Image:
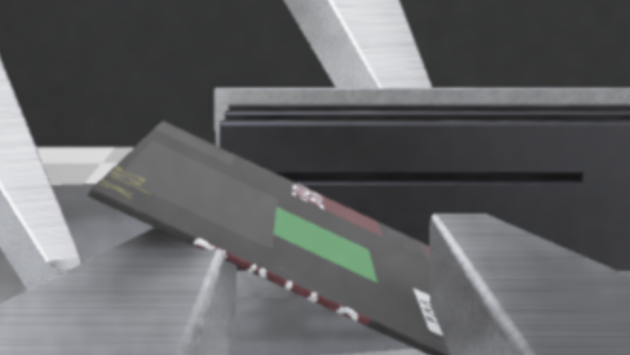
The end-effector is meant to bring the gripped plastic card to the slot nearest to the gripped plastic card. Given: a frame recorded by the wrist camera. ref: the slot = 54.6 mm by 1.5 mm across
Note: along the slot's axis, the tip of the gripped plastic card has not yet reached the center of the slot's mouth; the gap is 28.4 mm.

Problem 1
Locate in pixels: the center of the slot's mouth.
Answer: [425, 178]

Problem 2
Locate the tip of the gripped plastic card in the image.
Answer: [318, 197]

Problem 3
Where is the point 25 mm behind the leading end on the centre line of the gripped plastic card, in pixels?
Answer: [320, 219]

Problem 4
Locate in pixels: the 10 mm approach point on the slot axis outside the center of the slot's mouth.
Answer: [430, 186]

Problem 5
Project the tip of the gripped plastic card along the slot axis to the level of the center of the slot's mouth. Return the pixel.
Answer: [316, 173]

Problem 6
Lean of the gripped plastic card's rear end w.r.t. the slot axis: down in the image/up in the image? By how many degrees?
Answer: 1 degree up

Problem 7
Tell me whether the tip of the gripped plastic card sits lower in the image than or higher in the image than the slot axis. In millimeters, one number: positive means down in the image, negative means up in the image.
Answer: -0.9

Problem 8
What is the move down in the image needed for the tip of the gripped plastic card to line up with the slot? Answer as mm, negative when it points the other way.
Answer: +0.9

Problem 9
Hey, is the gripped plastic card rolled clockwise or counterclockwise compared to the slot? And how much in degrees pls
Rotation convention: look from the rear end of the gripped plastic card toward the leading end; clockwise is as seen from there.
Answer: 25 degrees clockwise

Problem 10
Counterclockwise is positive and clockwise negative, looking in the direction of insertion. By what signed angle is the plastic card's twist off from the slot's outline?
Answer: -25°

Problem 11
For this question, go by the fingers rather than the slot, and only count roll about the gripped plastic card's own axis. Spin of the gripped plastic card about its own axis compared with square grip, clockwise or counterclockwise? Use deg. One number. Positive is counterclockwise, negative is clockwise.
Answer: -25

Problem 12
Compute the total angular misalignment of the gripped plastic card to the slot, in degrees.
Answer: 1
